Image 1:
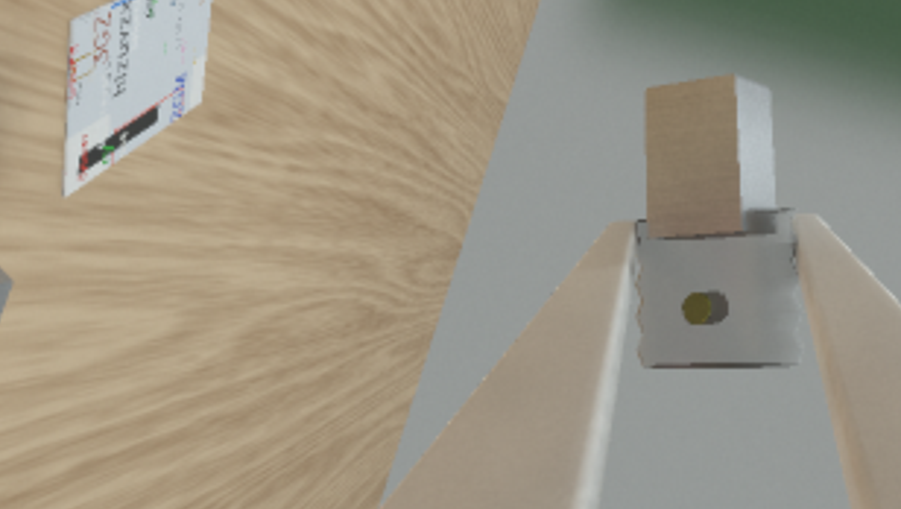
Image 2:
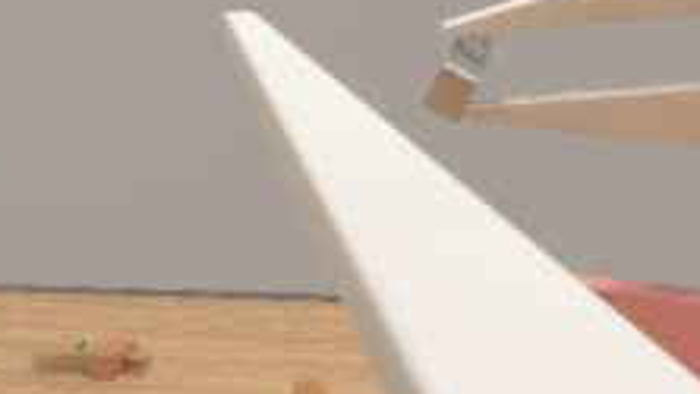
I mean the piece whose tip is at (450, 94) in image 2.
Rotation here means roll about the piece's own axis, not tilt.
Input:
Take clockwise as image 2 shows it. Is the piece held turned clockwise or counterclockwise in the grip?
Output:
clockwise

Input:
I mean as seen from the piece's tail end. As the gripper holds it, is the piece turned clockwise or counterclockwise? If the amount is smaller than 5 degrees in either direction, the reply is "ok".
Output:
counterclockwise

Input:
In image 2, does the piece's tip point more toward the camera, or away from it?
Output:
toward

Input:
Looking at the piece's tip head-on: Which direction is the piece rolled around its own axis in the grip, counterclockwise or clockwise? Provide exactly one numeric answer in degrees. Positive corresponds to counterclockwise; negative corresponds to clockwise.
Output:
-29
